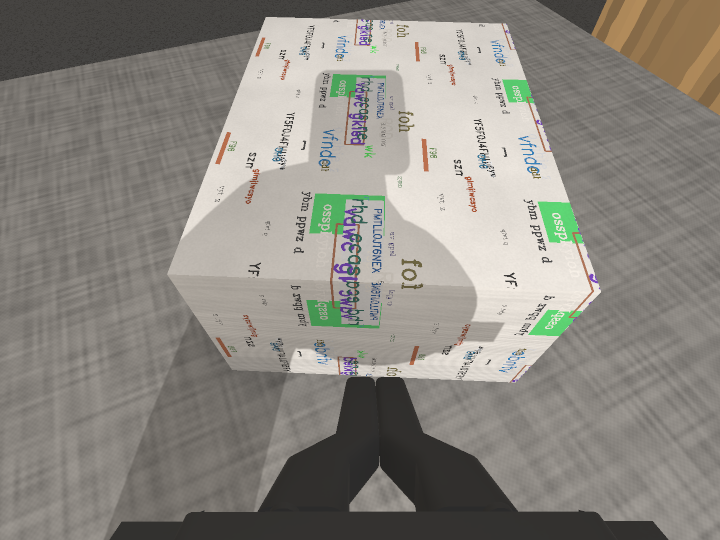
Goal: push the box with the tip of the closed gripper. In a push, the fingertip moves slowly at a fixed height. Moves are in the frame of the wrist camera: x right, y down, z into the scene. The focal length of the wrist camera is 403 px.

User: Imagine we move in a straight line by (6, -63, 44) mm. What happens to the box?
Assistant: It slides along with almost no turn.
